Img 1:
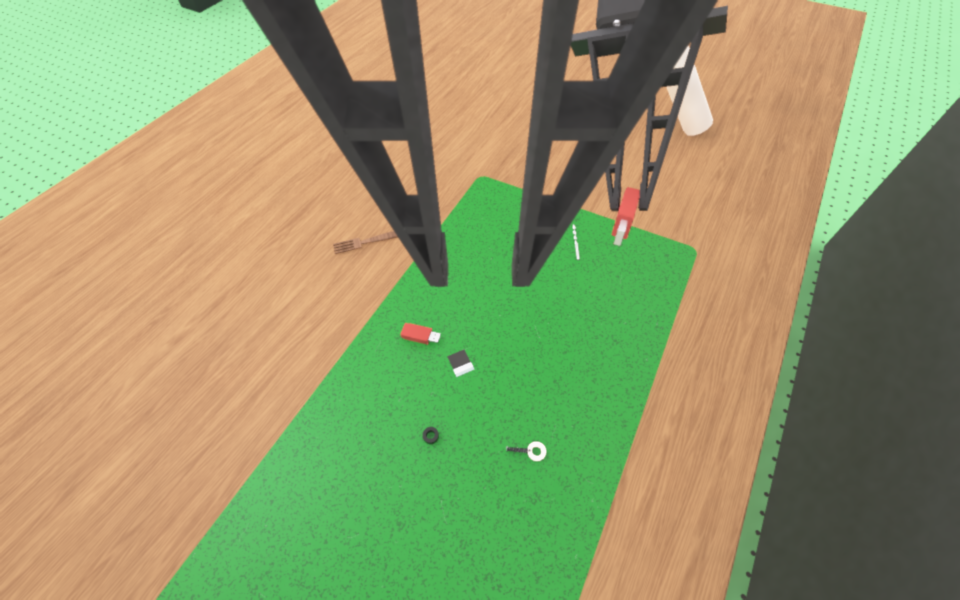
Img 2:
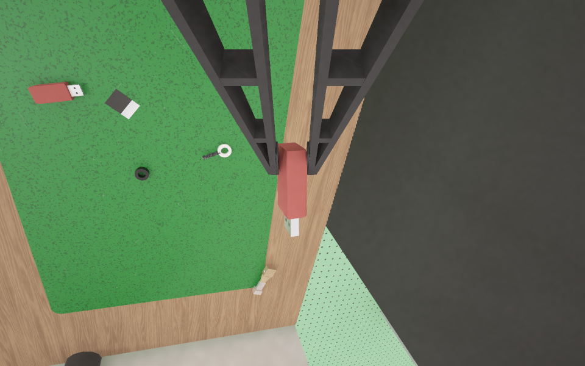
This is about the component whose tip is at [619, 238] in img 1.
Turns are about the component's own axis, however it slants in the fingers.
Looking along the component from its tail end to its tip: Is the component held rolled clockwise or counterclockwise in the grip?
counterclockwise
